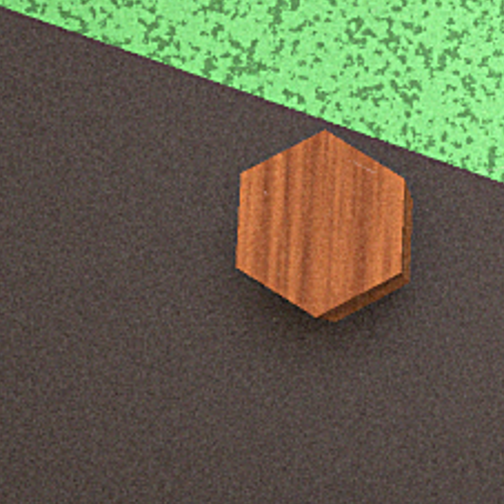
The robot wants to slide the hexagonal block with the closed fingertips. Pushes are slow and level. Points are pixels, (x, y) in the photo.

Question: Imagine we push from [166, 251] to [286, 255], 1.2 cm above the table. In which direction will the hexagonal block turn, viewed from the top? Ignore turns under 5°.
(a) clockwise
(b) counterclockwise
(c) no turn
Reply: b
